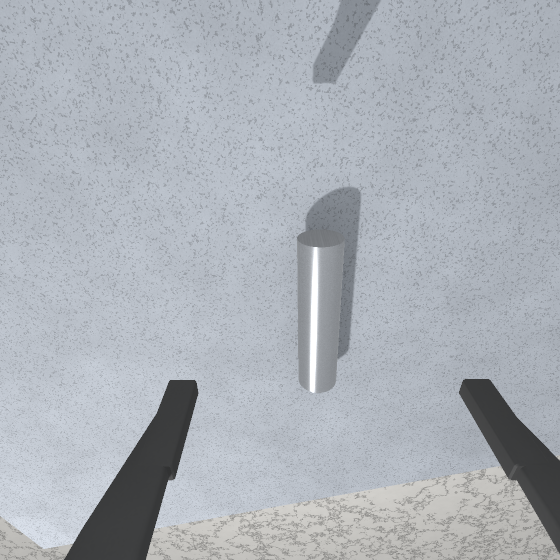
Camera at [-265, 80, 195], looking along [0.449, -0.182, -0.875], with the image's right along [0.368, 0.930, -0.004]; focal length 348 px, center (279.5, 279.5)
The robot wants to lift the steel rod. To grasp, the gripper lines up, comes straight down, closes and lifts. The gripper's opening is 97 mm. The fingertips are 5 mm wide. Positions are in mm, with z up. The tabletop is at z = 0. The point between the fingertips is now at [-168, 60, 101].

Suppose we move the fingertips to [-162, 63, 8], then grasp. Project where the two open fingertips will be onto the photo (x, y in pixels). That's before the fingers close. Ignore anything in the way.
[238, 278] and [396, 277]

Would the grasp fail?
No

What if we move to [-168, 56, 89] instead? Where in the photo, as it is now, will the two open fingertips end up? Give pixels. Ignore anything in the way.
[193, 366] and [433, 365]

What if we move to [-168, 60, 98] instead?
[199, 380] and [456, 379]

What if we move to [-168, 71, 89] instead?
[227, 355] and [471, 354]

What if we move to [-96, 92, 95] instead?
[336, 463] and [546, 463]

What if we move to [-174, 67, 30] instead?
[231, 277] and [411, 276]

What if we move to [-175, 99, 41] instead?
[286, 266] and [483, 265]

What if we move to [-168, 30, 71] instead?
[154, 354] and [364, 354]

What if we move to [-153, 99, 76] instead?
[305, 342] and [529, 342]
